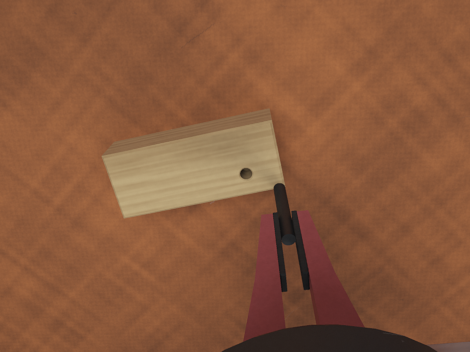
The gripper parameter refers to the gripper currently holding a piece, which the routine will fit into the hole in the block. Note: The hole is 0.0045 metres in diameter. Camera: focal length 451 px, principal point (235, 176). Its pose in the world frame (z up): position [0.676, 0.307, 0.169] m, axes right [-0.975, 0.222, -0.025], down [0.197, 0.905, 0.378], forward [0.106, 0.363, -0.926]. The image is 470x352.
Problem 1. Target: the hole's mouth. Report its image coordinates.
(246, 174)
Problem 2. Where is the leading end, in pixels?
(279, 188)
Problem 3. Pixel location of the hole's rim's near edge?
(245, 168)
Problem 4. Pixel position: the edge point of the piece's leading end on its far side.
(279, 193)
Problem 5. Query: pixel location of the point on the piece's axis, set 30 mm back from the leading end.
(288, 238)
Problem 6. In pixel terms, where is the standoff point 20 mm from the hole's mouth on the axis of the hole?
(246, 197)
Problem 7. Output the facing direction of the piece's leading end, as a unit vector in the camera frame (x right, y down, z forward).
[0.00, -0.48, 0.88]
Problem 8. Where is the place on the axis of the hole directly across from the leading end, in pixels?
(246, 177)
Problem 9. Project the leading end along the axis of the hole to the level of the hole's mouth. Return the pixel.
(278, 184)
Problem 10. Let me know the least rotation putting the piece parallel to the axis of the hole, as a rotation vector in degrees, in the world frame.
[7, 0, 0]
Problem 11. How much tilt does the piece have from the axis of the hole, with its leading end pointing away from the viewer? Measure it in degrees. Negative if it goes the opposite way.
-6.6
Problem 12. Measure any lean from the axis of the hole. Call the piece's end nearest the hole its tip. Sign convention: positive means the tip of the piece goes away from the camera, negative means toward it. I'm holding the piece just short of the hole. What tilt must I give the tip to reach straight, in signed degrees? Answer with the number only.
6.6
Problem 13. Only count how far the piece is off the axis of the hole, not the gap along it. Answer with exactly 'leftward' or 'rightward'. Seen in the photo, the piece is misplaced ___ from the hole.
rightward
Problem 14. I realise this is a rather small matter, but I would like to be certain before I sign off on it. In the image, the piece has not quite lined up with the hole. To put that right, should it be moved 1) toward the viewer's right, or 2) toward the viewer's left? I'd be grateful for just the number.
2
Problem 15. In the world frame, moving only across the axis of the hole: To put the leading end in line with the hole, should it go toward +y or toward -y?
-y
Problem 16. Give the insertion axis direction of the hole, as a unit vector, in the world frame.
[0.00, 0.00, -1.00]
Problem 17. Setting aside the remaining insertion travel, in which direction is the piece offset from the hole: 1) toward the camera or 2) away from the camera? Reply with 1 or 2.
2
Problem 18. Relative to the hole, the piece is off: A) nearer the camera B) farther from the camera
B
